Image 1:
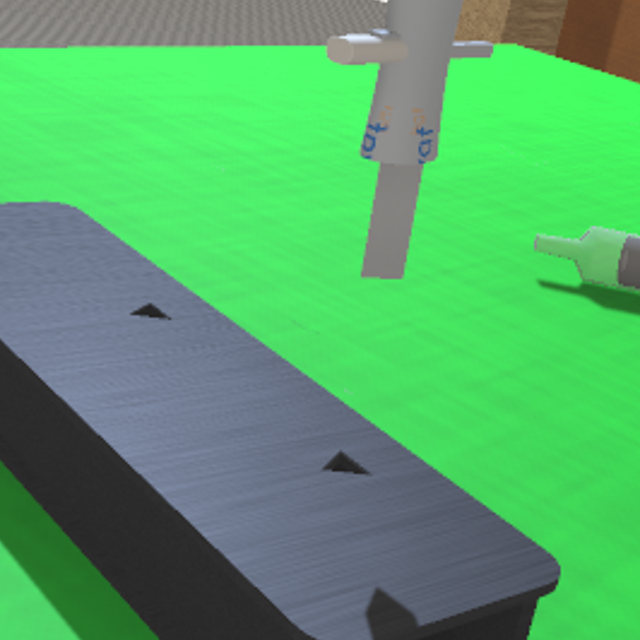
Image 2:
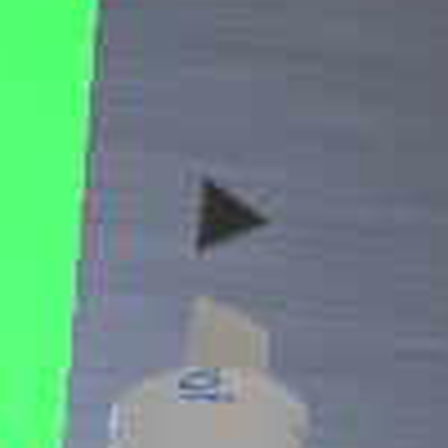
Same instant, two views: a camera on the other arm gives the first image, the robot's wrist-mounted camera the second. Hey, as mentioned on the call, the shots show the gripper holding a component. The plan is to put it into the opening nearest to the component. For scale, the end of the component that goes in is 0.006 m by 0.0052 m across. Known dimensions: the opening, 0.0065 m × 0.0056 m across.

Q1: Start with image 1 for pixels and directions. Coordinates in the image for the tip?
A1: [377, 274]

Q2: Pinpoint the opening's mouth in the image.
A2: [345, 464]

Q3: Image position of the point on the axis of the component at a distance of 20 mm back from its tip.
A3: [403, 130]

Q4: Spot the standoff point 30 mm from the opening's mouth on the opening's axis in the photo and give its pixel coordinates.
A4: [388, 268]

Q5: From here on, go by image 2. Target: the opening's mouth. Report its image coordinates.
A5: [223, 217]

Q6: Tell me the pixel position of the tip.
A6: [221, 328]

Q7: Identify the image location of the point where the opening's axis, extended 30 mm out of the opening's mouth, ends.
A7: [192, 331]

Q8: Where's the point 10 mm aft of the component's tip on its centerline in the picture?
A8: [215, 383]

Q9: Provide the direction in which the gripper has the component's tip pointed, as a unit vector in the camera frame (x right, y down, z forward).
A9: [-0.03, -0.30, 0.95]

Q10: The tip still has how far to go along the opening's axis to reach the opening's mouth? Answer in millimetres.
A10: 29.4 mm

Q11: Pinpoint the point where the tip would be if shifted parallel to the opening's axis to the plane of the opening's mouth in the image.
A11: [247, 217]

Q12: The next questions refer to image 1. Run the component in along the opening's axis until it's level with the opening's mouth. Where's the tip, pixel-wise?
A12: [334, 468]

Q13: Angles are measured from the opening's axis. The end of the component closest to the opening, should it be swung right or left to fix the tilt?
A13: It should be swung left.

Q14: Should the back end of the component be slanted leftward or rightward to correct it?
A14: It should be slanted rightward.

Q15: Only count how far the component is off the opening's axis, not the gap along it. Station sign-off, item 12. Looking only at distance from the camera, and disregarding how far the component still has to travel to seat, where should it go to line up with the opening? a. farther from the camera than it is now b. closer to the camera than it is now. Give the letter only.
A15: a

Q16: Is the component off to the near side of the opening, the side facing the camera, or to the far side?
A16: near

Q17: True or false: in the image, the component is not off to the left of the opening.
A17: False

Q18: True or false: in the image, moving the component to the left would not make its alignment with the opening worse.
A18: False

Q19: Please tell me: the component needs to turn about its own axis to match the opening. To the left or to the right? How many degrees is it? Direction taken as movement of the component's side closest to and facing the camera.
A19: 7° left

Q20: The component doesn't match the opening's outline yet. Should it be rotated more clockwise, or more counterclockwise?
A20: It should be rotated more clockwise.
